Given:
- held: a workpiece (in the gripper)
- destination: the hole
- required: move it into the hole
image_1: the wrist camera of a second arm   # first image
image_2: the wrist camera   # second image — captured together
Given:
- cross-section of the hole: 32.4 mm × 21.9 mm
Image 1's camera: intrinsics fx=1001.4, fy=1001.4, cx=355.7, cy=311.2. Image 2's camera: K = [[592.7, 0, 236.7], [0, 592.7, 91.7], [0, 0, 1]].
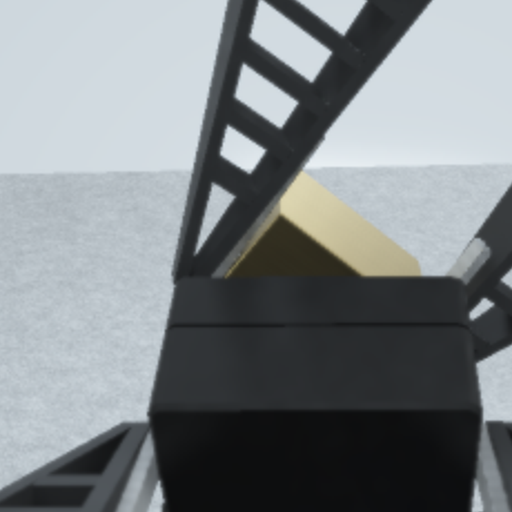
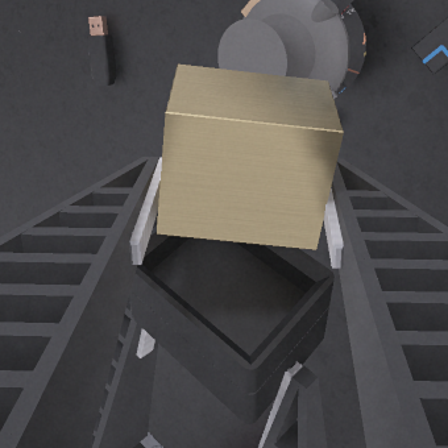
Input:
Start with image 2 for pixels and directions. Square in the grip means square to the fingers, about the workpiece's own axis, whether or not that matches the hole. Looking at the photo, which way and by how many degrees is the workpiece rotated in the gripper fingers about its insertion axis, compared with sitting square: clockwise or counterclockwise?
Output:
counterclockwise, 2°
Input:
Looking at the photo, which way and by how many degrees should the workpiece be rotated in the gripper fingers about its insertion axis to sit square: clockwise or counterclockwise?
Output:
clockwise, 2°
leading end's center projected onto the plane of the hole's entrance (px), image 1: [315, 380]
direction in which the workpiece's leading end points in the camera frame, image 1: [0.05, 0.45, -0.89]
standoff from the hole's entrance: 13.5 mm
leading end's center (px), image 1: [317, 319]
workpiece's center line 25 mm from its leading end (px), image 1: [315, 254]
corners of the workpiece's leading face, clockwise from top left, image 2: [168, 173], [306, 187], [316, 250], [156, 234]
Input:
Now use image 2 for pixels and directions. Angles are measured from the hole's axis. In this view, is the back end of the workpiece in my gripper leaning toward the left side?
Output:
No
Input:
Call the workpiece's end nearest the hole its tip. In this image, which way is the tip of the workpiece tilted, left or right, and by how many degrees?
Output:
Left, 7 degrees
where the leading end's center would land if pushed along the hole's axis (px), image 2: [237, 249]
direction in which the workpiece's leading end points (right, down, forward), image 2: [-0.12, 0.89, 0.45]
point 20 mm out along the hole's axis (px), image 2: [224, 204]
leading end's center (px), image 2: [237, 209]
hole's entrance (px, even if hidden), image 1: [321, 355]
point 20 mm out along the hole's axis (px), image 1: [324, 269]
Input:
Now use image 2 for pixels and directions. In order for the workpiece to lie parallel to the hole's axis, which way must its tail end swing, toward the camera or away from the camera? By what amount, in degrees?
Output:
toward, 11°
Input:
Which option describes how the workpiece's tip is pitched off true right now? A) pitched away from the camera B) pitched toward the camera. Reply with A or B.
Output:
B
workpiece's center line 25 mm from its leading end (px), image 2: [253, 103]
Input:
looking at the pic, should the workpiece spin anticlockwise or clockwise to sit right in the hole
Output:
clockwise
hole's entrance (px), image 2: [226, 266]
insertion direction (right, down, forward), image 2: [0.00, 0.78, 0.62]
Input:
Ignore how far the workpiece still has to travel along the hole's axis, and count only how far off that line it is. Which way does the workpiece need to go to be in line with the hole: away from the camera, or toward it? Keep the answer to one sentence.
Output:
It needs to go toward the camera.
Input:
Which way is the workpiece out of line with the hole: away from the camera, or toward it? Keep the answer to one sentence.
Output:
It is out of line away from the camera.
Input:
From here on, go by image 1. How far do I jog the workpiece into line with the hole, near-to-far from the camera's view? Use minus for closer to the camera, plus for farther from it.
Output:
-4.8 mm
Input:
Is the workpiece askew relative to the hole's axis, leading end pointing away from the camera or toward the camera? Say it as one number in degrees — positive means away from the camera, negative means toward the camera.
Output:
-13
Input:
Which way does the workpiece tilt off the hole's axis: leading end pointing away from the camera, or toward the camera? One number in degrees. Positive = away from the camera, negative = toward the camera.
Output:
-13
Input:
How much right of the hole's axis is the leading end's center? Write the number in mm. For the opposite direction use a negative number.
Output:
-0.8
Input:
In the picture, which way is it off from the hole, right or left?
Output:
left
